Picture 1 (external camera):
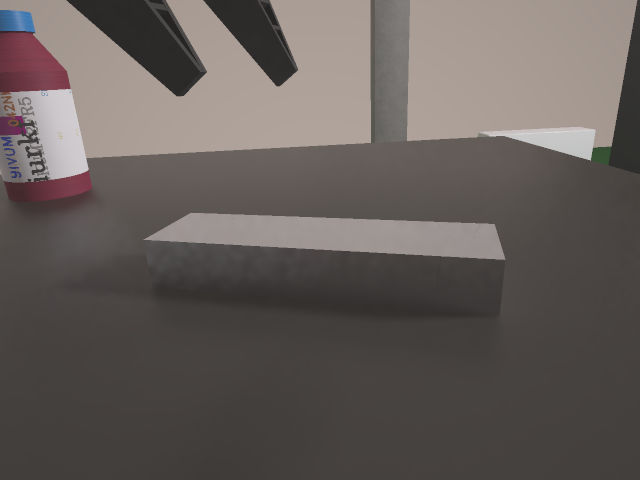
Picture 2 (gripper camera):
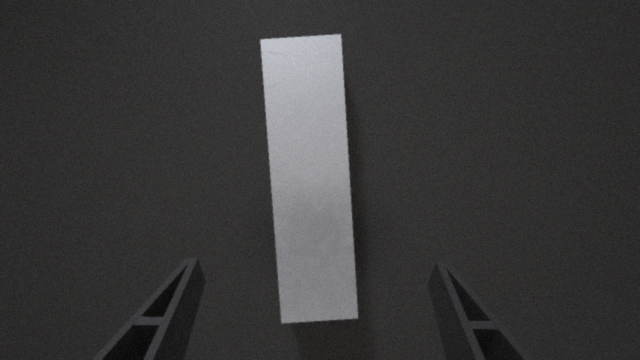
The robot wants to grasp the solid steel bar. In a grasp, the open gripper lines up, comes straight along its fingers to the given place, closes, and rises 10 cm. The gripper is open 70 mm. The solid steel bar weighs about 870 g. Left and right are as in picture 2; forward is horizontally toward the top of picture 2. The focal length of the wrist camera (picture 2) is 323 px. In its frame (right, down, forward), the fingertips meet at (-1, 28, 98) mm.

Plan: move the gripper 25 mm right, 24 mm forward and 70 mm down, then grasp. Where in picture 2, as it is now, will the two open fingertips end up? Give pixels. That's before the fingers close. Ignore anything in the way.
(298, 180) and (433, 182)

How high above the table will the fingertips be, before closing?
10 mm

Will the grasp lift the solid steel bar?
No.
